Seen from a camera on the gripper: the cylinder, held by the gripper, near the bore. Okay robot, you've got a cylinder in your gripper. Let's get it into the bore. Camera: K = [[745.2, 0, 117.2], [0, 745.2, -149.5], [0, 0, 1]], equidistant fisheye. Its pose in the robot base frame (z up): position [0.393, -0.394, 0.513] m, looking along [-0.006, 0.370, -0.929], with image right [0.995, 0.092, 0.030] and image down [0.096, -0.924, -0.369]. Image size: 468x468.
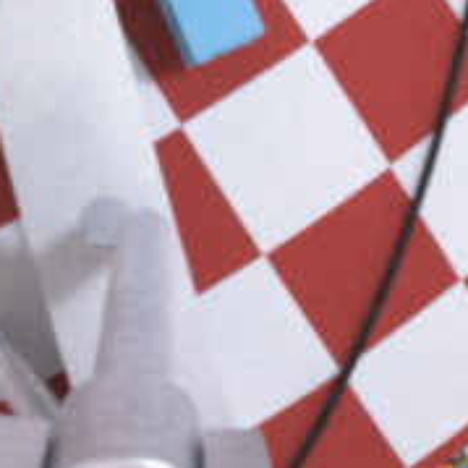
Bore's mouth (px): [106, 222]
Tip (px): [146, 221]
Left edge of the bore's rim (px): [78, 222]
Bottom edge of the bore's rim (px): [106, 248]
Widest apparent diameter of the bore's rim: 55 px
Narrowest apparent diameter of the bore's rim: 52 px
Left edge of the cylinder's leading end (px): [129, 220]
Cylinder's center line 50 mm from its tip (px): [136, 343]
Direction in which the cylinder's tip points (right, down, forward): [0.07, 0.01, 1.00]
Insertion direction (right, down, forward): [-0.03, 0.37, 0.93]

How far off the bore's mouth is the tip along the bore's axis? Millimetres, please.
Can't tell exactly from nearly end-on: roughly 1 to 21 mm. A side view would help.
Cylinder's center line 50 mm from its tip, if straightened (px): [166, 253]
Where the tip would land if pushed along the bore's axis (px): [143, 216]

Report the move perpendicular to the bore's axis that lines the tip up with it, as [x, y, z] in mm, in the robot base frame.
[-9.3, -2.4, 0.0]

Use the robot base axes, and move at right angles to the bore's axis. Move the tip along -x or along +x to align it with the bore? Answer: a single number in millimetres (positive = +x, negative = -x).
-9.3

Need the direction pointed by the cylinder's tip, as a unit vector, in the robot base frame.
[0.07, 0.37, -0.93]

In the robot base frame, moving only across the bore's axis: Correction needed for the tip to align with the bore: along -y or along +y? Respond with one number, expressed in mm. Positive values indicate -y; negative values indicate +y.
2.4

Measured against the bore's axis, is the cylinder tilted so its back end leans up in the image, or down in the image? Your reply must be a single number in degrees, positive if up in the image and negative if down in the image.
-21

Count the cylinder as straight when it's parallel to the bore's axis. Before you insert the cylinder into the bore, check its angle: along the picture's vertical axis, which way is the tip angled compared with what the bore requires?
Up

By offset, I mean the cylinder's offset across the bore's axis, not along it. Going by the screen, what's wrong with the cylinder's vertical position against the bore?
It's high

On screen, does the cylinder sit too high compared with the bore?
Yes

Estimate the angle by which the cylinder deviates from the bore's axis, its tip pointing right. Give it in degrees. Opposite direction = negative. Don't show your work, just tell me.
6

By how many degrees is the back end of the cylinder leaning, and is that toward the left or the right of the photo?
6°, toward the left.
